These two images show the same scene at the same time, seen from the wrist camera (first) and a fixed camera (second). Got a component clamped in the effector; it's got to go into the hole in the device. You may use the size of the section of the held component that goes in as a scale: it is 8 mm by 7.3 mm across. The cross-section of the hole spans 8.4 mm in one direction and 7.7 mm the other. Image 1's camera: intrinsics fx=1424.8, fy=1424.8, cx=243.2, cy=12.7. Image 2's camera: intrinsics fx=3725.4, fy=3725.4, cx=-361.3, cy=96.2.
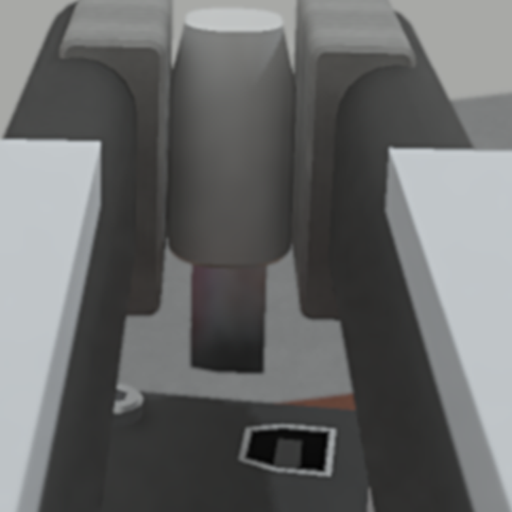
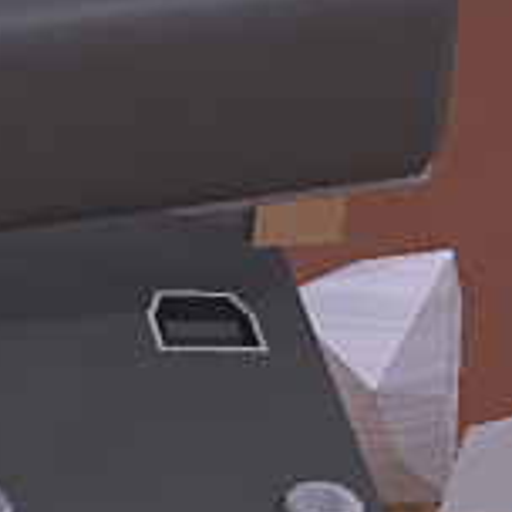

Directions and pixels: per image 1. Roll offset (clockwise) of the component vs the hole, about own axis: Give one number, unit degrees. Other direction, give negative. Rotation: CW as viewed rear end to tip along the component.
-8

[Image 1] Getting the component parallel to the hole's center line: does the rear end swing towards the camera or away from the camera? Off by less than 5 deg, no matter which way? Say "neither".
neither

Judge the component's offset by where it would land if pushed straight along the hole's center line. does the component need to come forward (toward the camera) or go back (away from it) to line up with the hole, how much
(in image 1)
forward, 8 mm

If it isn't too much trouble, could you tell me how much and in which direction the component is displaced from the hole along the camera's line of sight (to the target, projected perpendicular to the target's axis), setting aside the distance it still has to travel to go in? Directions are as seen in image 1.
8 mm away from the camera

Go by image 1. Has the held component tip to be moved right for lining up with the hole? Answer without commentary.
yes

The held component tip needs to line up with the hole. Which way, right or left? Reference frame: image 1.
right
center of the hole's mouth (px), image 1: (287, 448)
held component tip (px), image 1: (226, 357)
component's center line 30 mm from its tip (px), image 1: (232, 65)
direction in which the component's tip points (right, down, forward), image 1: [-0.02, 0.98, 0.19]
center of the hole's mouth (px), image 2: (203, 321)
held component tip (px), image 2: (279, 224)
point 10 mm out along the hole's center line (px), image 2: (220, 223)
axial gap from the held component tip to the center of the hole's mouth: 5 mm
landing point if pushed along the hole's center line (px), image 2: (270, 276)
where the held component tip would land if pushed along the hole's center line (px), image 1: (224, 407)
